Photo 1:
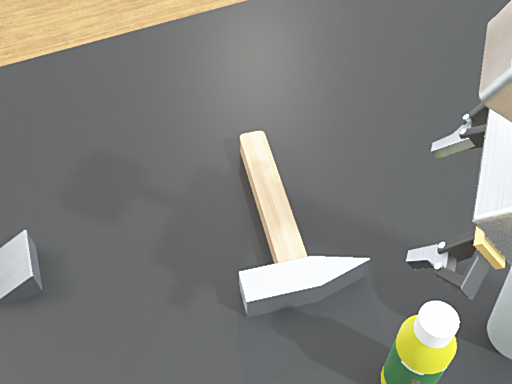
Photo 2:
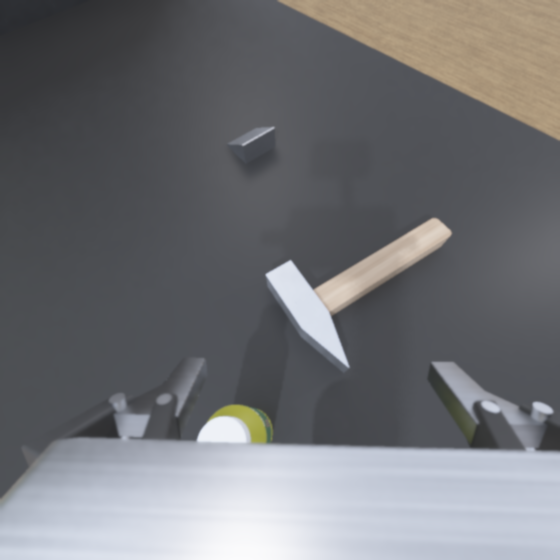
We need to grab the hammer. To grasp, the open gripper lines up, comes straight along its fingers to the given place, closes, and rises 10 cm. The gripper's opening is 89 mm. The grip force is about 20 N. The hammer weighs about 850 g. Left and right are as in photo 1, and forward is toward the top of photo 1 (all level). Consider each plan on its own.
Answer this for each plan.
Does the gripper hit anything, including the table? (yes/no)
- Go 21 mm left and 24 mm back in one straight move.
no
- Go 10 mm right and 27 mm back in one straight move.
no
